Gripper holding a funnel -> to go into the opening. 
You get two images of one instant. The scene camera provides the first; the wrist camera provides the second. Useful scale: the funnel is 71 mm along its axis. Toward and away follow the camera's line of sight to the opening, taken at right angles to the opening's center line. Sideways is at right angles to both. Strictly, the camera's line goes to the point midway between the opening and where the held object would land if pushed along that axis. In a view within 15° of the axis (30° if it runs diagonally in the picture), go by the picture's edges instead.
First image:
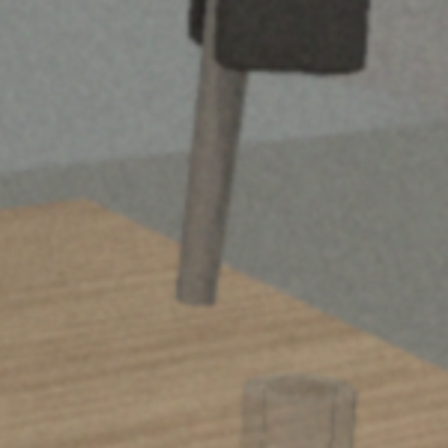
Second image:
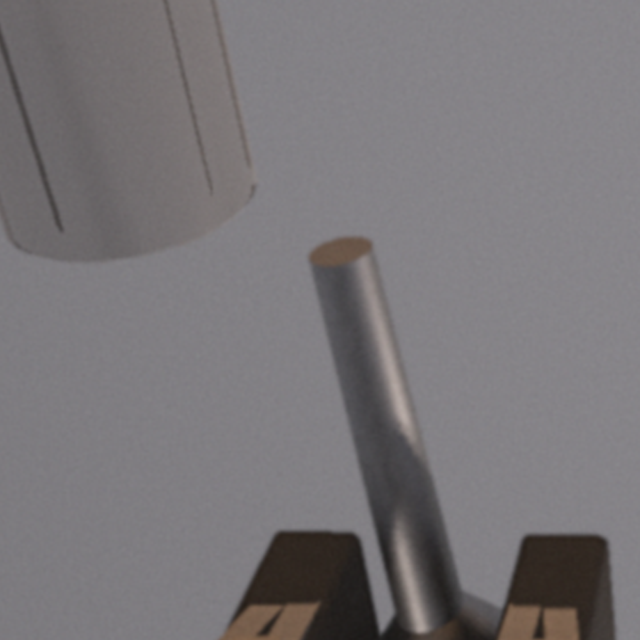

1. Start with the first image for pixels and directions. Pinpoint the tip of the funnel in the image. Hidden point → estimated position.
(195, 300)
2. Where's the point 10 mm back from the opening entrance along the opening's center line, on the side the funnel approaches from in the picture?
(305, 313)
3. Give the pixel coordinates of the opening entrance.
(300, 387)
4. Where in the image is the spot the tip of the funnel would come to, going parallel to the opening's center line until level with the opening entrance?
(189, 399)
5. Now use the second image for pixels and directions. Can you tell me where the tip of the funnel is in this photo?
(340, 250)
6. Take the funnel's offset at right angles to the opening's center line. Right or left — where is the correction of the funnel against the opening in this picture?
Left
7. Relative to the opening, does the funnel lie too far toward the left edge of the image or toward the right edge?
It lies too far toward the right edge.
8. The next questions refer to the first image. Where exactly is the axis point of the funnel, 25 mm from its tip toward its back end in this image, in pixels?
(219, 109)
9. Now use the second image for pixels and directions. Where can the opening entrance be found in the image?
(136, 205)
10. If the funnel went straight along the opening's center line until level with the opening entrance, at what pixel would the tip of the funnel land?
(313, 106)
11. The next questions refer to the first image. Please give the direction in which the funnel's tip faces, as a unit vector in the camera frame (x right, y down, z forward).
[-0.16, 0.96, 0.23]
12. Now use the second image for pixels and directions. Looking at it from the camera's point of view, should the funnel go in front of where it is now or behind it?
front
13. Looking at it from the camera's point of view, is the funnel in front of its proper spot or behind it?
behind
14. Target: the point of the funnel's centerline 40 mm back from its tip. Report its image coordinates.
(432, 615)
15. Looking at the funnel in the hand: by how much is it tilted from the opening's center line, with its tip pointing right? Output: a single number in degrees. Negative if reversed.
-2
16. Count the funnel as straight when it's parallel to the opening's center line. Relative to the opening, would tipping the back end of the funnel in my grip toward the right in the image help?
No
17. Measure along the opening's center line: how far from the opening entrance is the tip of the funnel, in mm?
13.2 mm
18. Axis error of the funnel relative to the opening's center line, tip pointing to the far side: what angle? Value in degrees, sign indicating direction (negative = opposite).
5
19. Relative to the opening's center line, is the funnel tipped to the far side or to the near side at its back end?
near side
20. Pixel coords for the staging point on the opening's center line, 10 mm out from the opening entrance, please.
(170, 328)
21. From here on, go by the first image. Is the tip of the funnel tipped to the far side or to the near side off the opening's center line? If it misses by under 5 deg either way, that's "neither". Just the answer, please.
neither
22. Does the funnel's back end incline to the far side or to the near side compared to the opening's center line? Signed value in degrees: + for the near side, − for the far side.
4
